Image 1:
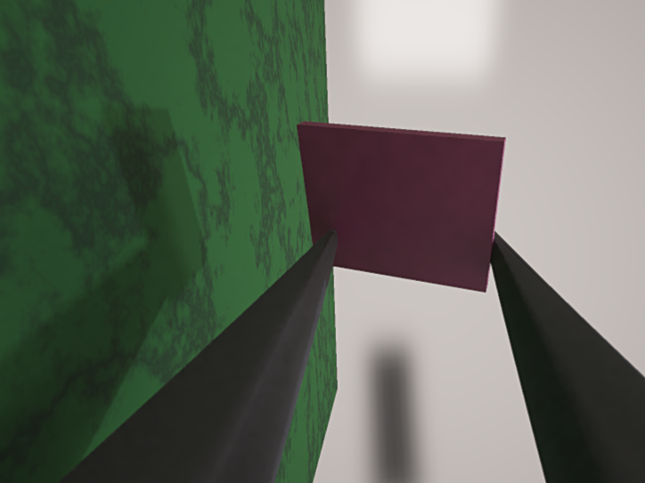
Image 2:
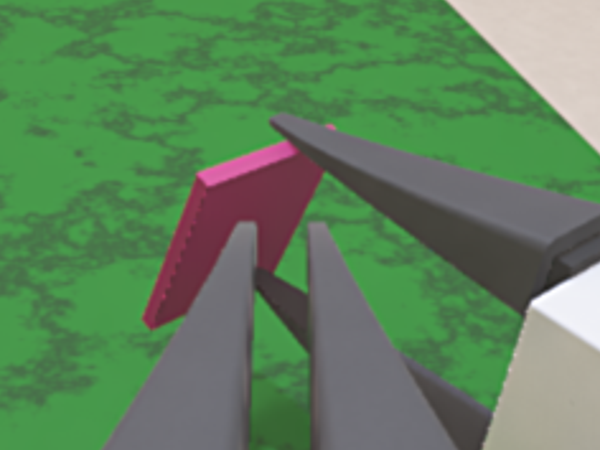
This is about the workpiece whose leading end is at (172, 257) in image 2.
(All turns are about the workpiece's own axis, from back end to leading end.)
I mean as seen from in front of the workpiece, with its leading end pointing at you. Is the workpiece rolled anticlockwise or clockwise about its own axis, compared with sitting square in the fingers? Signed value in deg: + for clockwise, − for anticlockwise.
16

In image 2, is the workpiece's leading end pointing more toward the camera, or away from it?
Toward
